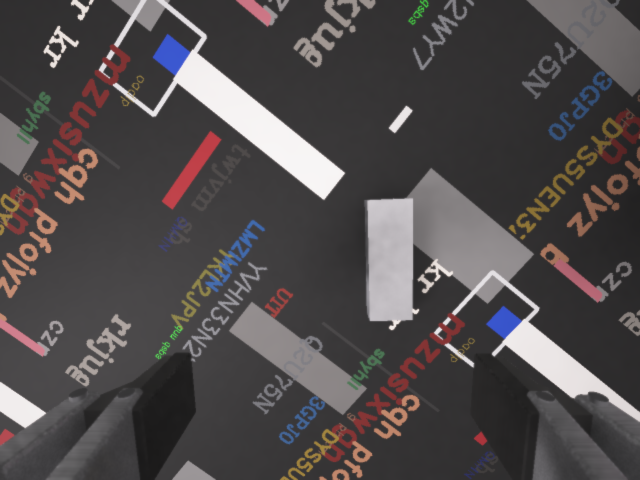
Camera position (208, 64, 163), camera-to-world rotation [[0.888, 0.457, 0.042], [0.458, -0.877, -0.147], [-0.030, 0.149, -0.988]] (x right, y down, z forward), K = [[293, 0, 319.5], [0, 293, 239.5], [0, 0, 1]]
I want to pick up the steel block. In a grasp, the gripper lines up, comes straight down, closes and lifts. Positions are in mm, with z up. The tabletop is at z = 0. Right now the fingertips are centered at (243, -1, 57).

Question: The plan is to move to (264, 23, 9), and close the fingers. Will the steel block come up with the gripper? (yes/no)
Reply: yes

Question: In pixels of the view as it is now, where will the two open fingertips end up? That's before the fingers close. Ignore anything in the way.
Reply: (285, 309) and (486, 309)

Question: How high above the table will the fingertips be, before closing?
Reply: 9 mm

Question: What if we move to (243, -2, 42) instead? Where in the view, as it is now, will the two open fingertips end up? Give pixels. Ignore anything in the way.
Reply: (208, 363) and (453, 364)

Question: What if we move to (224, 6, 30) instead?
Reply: (190, 318) and (418, 318)

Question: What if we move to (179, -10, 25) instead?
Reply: (100, 301) and (317, 301)

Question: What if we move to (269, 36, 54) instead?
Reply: (294, 331) and (579, 331)

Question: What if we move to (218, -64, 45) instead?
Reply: (104, 450) and (337, 453)

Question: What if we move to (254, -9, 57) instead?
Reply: (210, 410) and (484, 412)
